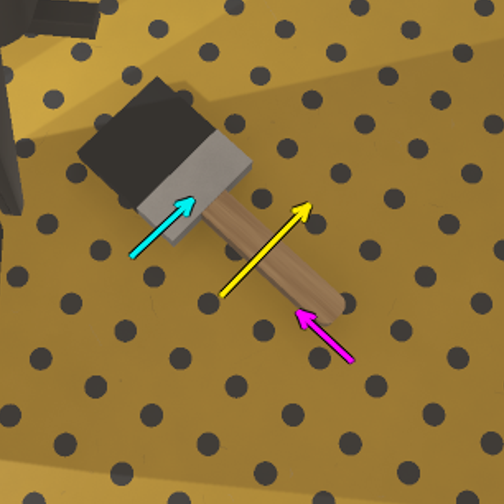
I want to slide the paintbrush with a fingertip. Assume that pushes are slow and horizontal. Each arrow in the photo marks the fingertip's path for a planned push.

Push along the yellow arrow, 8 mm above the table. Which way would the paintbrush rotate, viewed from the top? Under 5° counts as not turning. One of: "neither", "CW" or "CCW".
CCW
